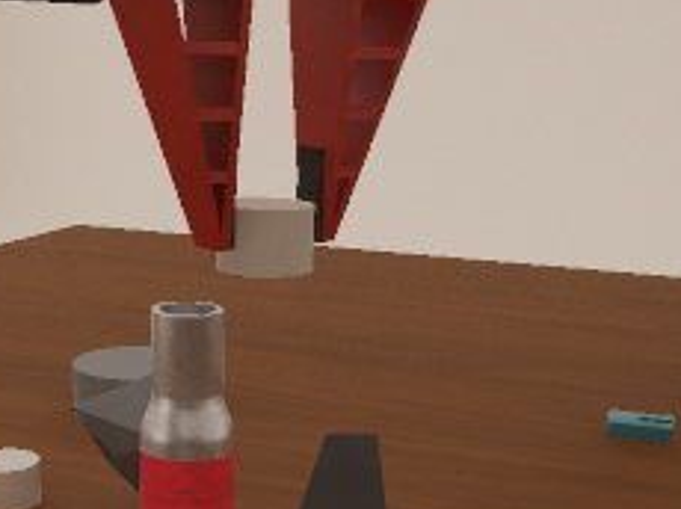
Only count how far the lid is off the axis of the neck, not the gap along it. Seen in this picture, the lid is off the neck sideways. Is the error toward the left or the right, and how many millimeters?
Toward the right, 16.7 mm
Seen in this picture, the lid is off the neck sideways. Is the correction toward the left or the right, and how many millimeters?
Toward the left, 16.7 mm
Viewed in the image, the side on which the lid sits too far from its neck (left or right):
Right
